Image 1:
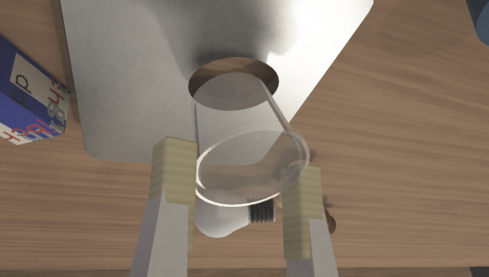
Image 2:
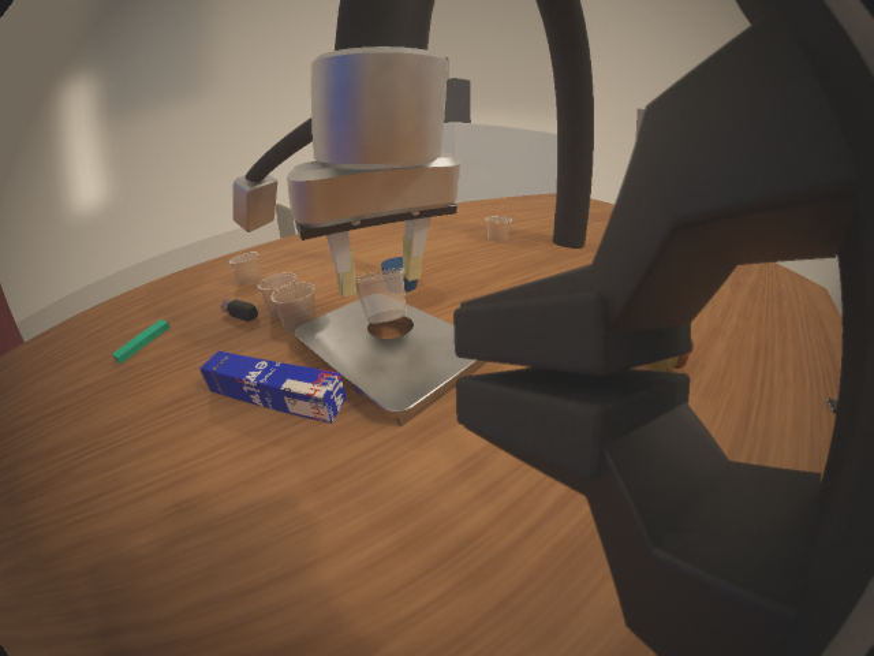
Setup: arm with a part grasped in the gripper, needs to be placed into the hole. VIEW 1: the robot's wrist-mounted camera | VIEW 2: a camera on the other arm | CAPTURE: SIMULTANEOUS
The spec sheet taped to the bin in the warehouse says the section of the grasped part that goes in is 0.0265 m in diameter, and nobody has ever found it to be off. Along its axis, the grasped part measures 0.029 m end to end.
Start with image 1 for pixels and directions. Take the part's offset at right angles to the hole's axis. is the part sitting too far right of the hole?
no
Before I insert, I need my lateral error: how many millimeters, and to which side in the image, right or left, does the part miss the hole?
1.7 mm, left
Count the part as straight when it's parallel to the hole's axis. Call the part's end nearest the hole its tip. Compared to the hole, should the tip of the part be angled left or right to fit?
Right.
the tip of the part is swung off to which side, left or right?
left
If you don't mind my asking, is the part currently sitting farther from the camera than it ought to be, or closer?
closer
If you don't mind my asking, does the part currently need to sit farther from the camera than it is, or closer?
farther
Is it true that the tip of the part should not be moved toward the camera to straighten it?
No
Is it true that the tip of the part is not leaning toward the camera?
Yes
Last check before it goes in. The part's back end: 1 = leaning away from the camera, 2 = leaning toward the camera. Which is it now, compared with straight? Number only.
2
